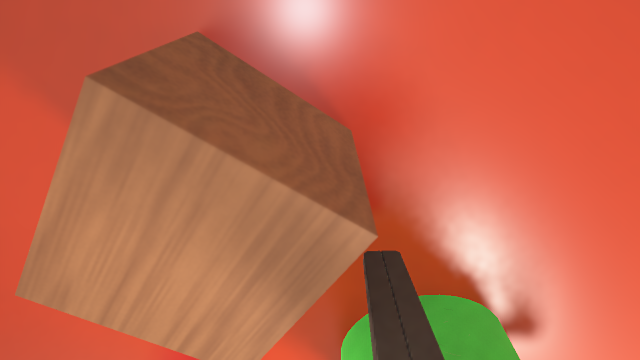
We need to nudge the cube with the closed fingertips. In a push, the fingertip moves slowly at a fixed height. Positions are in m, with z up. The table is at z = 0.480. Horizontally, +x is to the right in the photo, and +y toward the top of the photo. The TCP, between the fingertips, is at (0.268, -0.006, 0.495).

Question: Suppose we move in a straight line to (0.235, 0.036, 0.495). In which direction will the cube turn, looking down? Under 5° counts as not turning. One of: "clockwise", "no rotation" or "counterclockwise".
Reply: counterclockwise

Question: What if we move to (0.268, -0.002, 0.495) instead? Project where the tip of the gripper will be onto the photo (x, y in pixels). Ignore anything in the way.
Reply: (381, 246)

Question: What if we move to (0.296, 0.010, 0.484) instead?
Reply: (453, 203)

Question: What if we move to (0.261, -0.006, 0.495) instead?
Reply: (363, 255)
